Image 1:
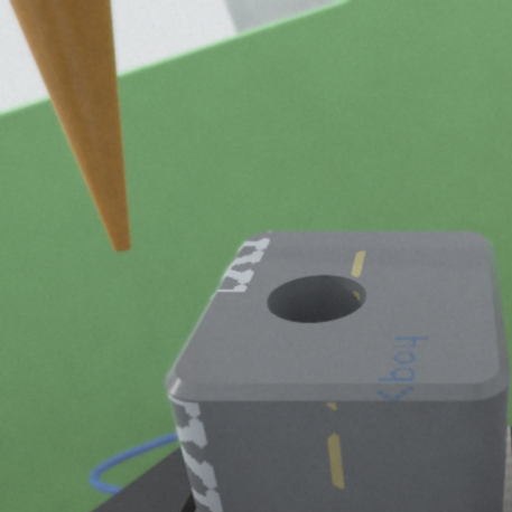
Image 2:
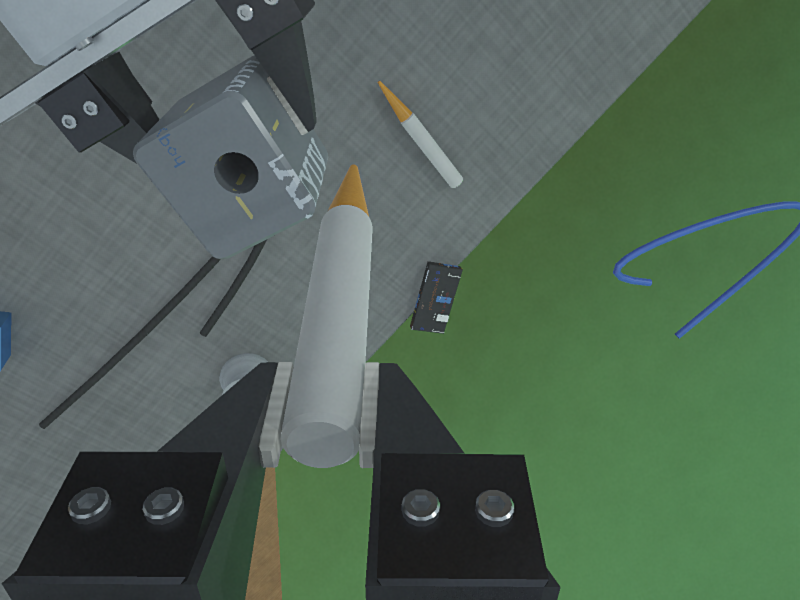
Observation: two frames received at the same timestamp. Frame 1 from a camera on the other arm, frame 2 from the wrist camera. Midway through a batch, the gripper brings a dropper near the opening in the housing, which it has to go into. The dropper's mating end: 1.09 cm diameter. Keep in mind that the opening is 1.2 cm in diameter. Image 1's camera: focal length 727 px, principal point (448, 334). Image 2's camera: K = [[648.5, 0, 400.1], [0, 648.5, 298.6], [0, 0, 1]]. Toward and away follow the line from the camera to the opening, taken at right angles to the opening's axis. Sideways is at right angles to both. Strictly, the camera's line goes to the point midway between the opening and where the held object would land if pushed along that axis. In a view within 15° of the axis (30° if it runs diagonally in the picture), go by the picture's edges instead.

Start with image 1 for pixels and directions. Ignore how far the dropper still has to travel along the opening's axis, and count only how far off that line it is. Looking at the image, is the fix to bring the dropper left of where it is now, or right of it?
The fix is to bring it right.

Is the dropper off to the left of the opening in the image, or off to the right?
It's off to the left.

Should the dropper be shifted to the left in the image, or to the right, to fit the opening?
It should be shifted to the right.

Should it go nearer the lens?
Yes

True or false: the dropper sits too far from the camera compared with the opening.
True

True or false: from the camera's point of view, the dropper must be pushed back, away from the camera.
False
